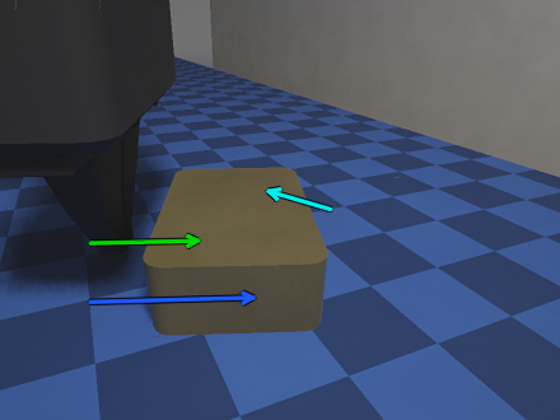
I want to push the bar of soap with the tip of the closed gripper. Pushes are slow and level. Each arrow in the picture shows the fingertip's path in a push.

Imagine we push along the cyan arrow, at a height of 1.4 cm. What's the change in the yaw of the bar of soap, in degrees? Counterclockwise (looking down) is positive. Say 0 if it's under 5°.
19
